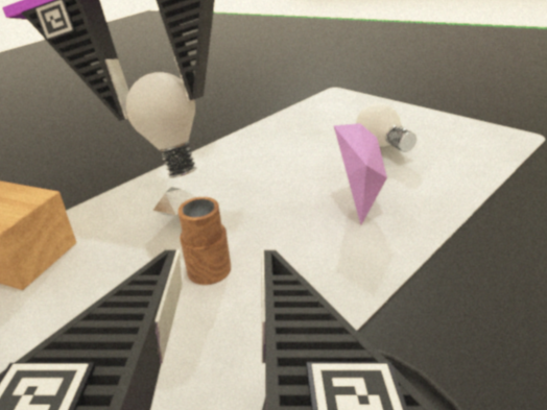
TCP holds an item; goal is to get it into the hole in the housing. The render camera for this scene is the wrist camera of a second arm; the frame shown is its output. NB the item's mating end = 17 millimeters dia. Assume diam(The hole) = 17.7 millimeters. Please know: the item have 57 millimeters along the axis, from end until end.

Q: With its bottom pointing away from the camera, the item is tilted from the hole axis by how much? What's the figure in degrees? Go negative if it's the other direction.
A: -19
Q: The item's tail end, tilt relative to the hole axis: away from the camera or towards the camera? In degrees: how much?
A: 19 deg away
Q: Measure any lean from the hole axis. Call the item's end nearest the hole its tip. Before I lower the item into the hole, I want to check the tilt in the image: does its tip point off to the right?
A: Yes
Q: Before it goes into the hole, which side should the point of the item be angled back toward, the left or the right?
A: It should be angled back toward the left.
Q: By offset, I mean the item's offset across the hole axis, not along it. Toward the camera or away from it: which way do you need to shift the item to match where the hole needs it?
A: Toward
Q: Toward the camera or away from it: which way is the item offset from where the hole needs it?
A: Away
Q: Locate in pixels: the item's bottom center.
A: (183, 173)
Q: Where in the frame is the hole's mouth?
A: (198, 207)
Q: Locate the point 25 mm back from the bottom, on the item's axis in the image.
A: (169, 130)
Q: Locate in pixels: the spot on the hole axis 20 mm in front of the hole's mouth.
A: (192, 176)
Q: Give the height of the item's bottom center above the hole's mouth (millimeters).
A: 13
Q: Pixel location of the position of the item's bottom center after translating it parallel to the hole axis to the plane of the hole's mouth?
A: (186, 192)
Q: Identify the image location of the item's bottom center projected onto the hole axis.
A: (194, 187)
